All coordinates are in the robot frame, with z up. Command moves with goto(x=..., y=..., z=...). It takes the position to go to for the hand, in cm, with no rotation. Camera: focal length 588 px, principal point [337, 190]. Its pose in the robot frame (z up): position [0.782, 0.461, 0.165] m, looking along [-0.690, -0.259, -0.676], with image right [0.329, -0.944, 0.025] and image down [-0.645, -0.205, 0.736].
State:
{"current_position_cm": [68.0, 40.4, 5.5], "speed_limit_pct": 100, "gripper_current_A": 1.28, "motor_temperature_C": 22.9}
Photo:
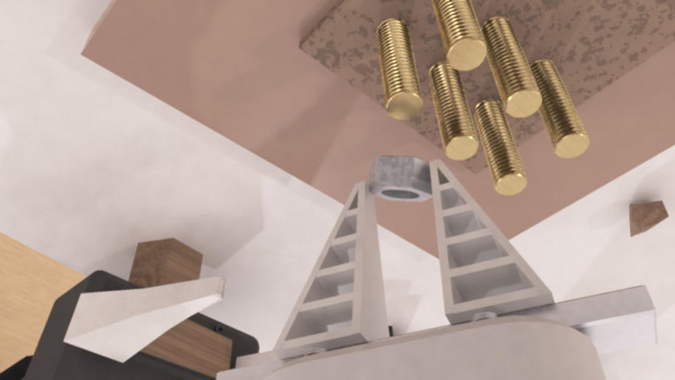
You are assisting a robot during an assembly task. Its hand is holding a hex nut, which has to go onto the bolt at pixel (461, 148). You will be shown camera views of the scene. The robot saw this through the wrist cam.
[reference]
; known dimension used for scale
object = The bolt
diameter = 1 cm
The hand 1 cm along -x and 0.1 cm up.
goto(x=67.0, y=40.4, z=5.6)
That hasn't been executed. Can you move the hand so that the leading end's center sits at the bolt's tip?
goto(x=68.4, y=38.7, z=4.8)
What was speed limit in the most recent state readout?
100%
